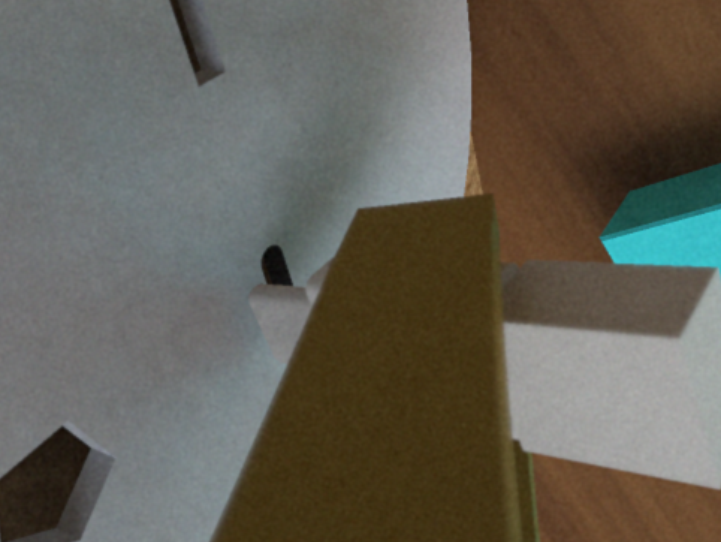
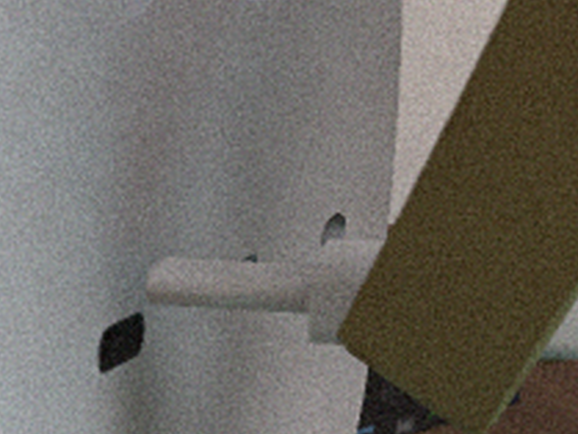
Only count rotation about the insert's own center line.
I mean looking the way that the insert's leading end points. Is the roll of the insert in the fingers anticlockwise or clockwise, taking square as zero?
Clockwise
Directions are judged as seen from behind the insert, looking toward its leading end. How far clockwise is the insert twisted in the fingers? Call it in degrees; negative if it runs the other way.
4
